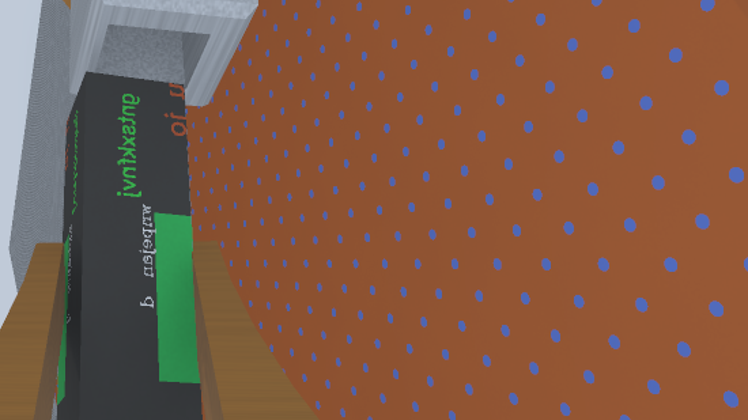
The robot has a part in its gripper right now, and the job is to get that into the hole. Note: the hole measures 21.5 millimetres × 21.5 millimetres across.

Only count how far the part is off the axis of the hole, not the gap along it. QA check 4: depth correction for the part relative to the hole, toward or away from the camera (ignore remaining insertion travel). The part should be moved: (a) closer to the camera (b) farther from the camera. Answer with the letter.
a
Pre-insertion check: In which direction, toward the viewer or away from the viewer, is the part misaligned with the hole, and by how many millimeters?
Away from the viewer, 4.4 mm
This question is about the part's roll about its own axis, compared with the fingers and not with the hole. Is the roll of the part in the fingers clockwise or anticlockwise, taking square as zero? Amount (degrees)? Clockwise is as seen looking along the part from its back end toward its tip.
15 deg clockwise
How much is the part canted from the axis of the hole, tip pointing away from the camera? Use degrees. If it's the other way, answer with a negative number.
0
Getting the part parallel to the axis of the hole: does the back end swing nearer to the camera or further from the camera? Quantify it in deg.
0 deg
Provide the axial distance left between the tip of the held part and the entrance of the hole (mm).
8.3
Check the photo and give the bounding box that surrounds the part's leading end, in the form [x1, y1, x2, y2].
[66, 70, 184, 133]
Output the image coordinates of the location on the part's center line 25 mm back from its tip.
[124, 210]
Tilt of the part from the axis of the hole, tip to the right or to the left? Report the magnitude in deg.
1 deg right
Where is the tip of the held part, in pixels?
[123, 103]
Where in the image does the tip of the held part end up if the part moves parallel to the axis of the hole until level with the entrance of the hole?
[122, 71]
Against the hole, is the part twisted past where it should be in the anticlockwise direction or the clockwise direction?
clockwise
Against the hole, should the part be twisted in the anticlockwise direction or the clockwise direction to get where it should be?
anticlockwise
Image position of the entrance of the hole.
[149, 59]
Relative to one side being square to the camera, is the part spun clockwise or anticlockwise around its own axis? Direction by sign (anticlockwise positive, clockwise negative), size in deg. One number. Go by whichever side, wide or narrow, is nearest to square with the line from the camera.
-14
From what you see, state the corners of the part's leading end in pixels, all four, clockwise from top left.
[85, 70], [184, 84], [156, 133], [66, 122]
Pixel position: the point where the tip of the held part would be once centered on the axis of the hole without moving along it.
[150, 91]
